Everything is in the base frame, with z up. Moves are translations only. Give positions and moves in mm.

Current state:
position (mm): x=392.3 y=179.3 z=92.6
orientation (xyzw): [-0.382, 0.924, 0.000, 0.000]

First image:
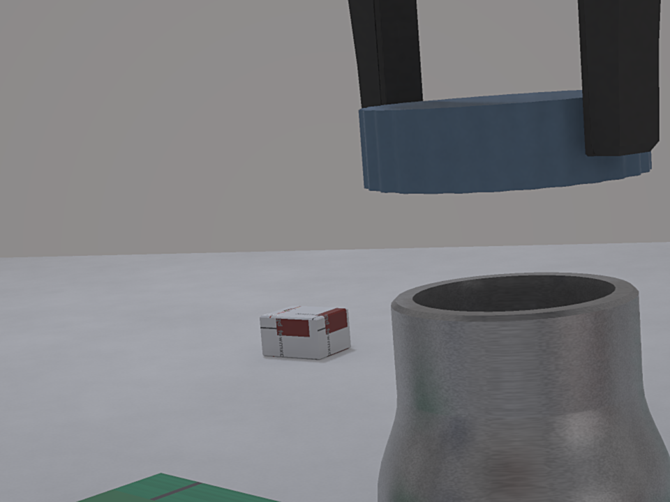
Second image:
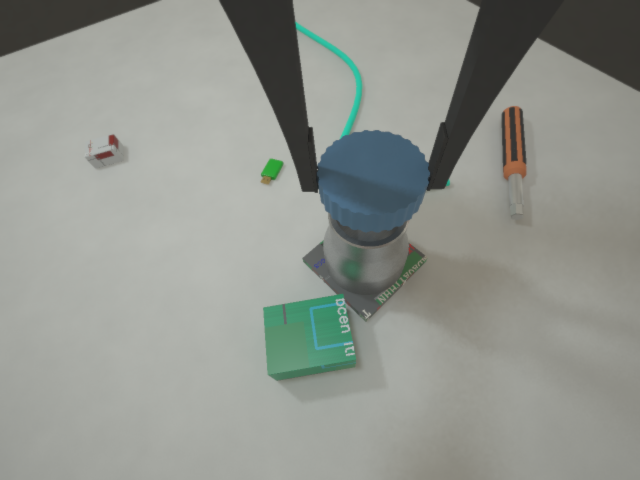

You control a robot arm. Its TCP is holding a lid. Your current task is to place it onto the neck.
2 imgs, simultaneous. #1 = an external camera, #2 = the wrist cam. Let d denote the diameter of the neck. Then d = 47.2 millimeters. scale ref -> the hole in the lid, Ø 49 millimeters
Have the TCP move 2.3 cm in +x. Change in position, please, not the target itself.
x=23.0 y=0.0 z=0.0
